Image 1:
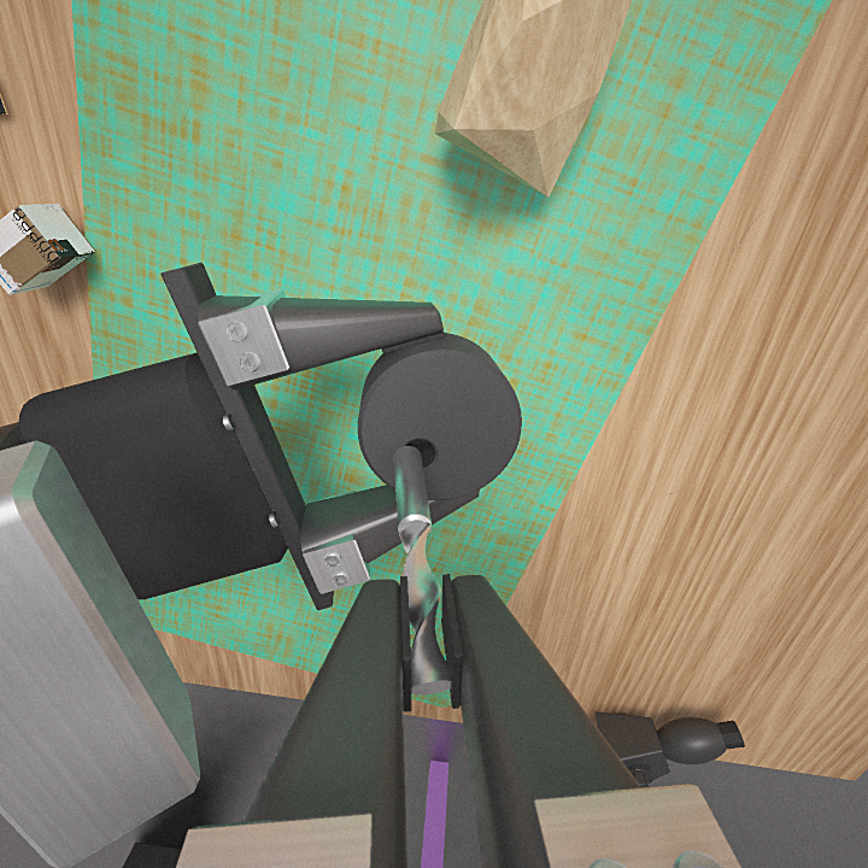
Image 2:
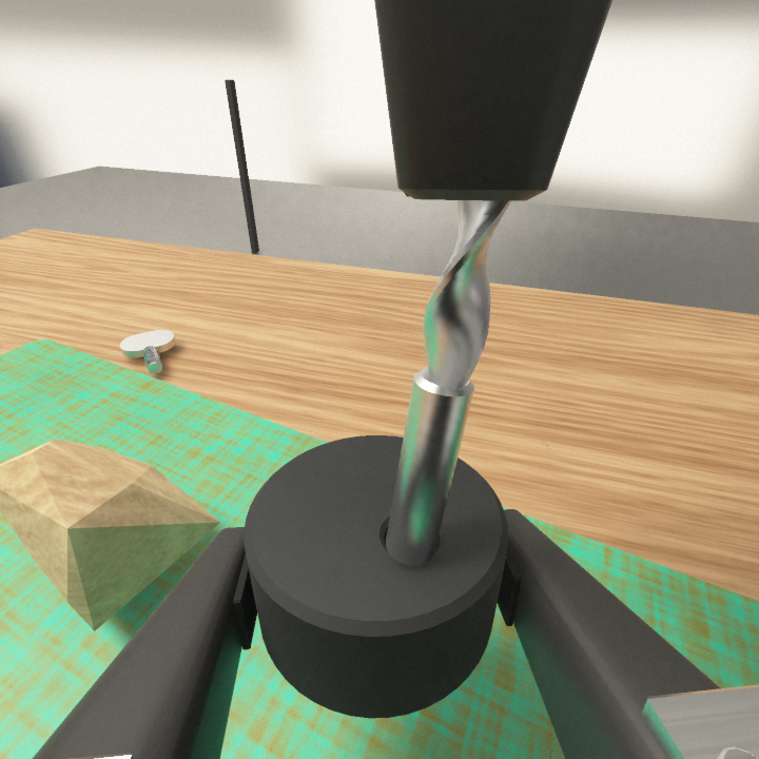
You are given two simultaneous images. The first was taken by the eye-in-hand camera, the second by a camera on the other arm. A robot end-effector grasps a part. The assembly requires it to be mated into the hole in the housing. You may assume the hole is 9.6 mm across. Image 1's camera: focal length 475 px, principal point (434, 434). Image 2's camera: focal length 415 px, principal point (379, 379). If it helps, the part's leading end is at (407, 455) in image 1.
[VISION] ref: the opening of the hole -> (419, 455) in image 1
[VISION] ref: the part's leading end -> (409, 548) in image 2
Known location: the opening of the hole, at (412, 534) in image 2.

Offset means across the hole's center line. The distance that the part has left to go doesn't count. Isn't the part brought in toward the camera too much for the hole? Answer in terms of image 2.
Yes
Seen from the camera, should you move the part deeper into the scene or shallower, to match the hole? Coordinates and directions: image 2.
Deeper
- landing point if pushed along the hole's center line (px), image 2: (409, 550)
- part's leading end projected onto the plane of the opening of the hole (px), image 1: (407, 455)
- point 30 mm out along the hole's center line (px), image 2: (420, 374)
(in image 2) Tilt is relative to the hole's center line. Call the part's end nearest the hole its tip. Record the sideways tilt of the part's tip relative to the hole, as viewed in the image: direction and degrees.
Left, 6°
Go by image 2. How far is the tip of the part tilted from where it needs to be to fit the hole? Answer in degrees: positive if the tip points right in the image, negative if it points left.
-6°
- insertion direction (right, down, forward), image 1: [-0.08, -0.42, 0.90]
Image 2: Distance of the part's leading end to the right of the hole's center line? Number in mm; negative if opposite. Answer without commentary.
-0.3
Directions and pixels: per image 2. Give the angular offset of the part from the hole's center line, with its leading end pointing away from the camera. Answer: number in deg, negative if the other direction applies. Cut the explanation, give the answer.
-1
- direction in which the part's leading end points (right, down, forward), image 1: [-0.11, -0.52, 0.85]
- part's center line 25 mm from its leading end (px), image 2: (436, 415)
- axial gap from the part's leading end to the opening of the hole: 0.5 mm
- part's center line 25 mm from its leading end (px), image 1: (413, 513)
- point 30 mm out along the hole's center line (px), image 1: (426, 514)
